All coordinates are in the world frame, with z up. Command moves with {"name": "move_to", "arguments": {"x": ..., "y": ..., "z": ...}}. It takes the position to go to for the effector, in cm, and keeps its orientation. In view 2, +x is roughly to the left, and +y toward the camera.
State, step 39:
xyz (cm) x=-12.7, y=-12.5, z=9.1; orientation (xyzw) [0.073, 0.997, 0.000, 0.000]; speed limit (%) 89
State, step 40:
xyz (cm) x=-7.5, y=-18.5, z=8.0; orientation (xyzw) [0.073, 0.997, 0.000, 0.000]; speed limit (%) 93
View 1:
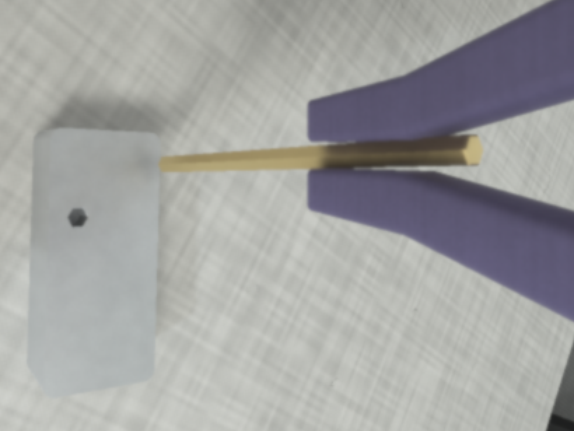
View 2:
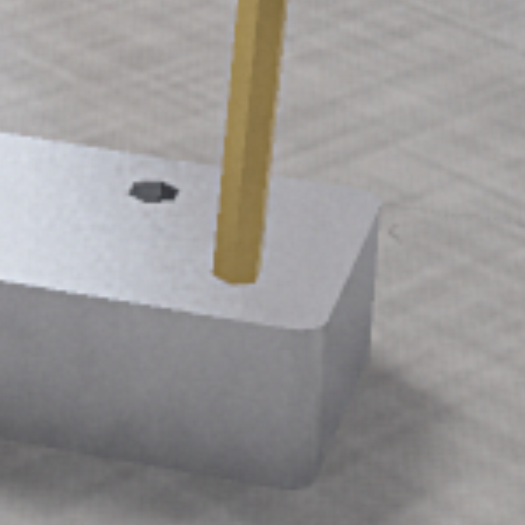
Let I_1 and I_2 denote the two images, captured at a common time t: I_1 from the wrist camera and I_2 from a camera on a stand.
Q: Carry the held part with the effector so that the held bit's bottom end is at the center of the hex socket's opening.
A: {"name": "move_to", "arguments": {"x": -6.4, "y": -21.2, "z": 7.5}}
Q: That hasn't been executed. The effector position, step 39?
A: x=-12.7, y=-12.5, z=9.1
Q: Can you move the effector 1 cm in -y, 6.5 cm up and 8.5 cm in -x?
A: {"name": "move_to", "arguments": {"x": -16.0, "y": -19.5, "z": 14.5}}
